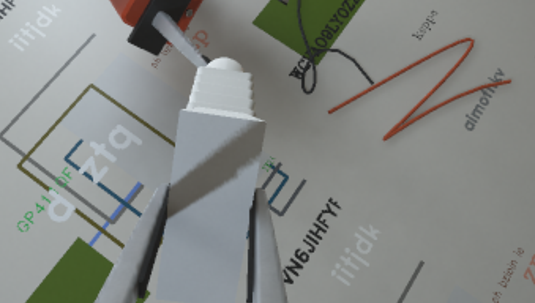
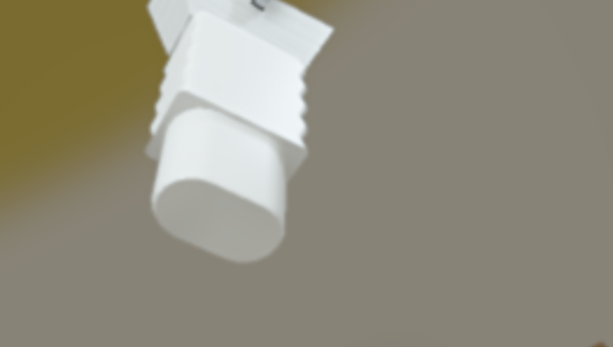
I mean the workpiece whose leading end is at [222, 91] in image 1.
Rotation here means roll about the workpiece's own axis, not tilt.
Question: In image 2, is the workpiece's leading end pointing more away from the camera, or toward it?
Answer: toward
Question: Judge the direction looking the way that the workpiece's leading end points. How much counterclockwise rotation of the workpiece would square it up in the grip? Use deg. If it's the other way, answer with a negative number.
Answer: 6
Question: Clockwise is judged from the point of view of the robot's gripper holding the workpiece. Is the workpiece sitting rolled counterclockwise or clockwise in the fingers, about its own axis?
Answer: clockwise
